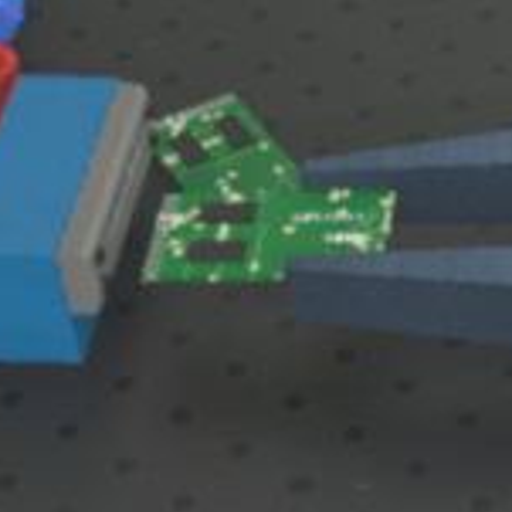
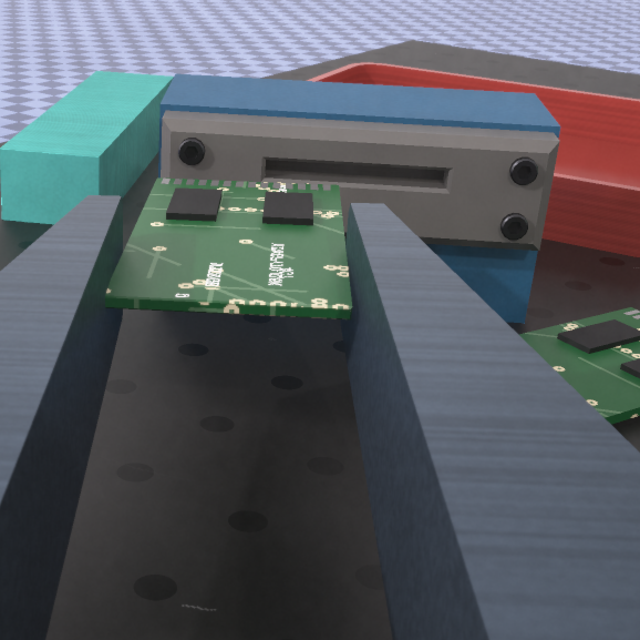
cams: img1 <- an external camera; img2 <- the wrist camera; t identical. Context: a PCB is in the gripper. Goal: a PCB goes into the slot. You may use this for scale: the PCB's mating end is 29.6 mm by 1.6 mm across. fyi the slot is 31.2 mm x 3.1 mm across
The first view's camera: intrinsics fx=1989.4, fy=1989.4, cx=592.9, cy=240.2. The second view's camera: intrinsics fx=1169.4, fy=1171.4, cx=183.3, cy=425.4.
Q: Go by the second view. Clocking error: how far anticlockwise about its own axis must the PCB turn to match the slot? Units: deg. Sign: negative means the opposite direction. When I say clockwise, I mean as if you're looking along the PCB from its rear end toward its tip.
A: -1
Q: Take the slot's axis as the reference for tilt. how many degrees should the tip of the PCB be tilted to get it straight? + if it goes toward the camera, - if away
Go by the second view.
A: +2°
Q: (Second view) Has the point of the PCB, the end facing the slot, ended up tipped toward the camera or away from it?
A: Away from it
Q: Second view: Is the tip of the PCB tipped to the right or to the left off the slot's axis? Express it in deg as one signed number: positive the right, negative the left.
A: 0
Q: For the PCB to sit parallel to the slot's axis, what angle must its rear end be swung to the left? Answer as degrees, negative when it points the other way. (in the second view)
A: 0
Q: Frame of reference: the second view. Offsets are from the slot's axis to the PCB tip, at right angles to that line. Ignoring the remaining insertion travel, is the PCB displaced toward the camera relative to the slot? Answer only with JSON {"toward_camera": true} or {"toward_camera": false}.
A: {"toward_camera": true}
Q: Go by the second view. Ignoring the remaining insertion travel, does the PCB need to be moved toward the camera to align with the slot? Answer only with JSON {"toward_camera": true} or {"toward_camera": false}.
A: {"toward_camera": false}
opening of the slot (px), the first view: (124, 187)
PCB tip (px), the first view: (154, 235)
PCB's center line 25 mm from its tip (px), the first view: (254, 235)
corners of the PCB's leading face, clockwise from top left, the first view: (165, 192), (166, 197), (142, 279), (141, 275)
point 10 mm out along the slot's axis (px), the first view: (163, 188)
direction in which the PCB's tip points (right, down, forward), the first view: [-1.00, 0.00, 0.06]
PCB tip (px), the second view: (247, 185)
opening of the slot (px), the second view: (356, 175)
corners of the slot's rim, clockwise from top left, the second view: (265, 160), (449, 171), (446, 189), (264, 178)
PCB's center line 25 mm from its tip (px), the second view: (240, 229)
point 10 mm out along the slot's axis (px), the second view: (358, 192)
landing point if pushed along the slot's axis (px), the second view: (250, 166)
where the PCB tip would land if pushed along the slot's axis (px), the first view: (107, 234)
